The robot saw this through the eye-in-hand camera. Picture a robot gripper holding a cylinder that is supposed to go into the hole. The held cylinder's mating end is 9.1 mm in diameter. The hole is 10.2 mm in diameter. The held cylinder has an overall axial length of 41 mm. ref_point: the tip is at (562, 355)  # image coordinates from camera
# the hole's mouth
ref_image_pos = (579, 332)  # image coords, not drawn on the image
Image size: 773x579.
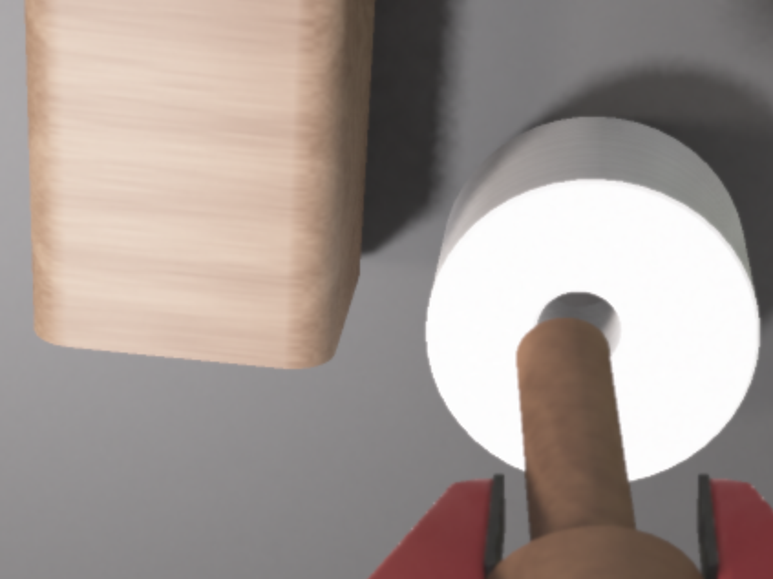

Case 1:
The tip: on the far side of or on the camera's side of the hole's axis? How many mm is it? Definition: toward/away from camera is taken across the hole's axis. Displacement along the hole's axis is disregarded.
camera's side, 15.3 mm

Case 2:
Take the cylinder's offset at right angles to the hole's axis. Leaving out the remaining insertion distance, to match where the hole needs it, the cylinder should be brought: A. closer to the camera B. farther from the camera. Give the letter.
B

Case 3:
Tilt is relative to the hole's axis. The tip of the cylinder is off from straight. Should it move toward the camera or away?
away
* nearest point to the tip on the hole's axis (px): (574, 497)
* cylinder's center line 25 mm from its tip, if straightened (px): (557, 480)
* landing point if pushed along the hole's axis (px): (569, 209)
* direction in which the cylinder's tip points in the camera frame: [-0.09, -0.65, 0.76]
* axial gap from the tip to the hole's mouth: 40.4 mm

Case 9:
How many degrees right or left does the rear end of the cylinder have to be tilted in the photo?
6° left.

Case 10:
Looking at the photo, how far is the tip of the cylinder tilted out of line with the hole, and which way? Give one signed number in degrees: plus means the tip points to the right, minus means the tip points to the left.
-6°
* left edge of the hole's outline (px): (536, 330)
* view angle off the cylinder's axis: 39°
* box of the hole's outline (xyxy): [536, 292, 621, 371]
